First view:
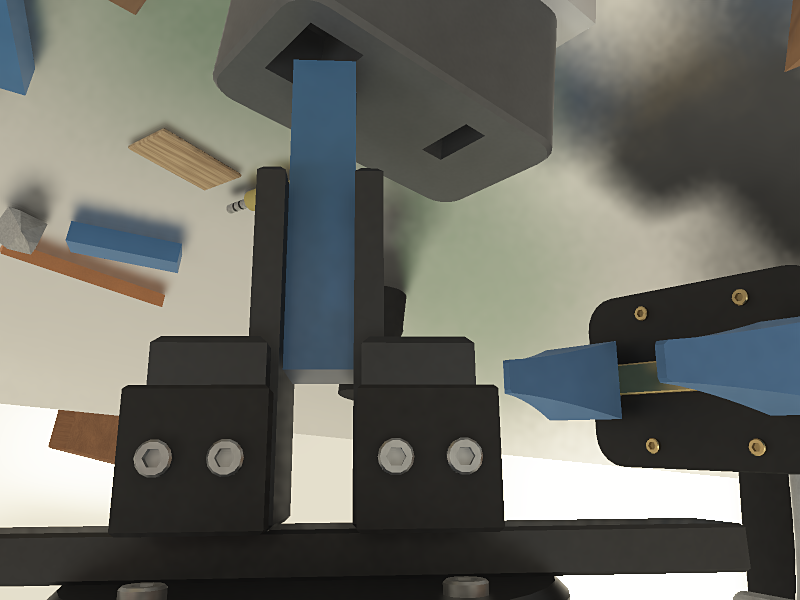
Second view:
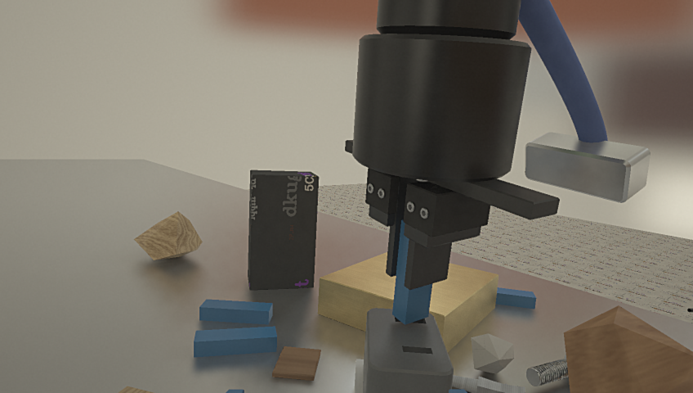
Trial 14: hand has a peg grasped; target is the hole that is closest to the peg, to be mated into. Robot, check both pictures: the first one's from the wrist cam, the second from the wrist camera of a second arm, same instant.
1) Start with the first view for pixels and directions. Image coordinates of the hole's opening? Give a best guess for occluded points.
(312, 61)
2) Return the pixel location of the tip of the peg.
(327, 86)
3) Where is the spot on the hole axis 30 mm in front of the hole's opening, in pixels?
(281, 230)
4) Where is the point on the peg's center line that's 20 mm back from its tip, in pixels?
(324, 201)
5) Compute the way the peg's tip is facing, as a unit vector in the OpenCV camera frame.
[-0.01, -0.97, 0.26]
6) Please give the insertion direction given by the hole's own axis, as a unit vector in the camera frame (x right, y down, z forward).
[0.11, -0.93, 0.34]
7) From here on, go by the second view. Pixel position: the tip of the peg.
(410, 315)
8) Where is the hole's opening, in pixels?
(409, 318)
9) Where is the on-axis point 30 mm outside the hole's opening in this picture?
(414, 257)
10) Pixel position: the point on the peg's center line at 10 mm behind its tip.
(412, 296)
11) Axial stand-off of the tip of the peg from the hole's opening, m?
0.0028 m
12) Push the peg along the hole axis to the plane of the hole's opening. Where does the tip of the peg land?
(409, 321)
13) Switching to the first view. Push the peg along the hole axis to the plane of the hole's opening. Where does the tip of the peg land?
(329, 72)
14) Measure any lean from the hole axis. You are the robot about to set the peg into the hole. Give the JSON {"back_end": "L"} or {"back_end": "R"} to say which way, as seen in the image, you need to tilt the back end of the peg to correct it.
{"back_end": "L"}
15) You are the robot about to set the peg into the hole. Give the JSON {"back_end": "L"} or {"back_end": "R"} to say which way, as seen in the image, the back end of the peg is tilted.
{"back_end": "R"}
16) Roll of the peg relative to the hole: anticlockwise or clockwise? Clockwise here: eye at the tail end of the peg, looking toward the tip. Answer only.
anticlockwise
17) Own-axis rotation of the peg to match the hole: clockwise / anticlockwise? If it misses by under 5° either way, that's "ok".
clockwise
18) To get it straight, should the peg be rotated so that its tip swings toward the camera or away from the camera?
Away from the camera
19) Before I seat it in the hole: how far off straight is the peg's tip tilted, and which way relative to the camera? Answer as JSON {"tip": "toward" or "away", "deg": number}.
{"tip": "toward", "deg": 3.4}
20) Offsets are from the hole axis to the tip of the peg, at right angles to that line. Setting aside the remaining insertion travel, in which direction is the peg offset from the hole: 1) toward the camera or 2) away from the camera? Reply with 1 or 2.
2
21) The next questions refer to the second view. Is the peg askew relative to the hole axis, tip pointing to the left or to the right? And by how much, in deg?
left, 1.4°
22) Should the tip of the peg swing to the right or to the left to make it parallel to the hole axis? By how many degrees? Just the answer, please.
right, 1.4°
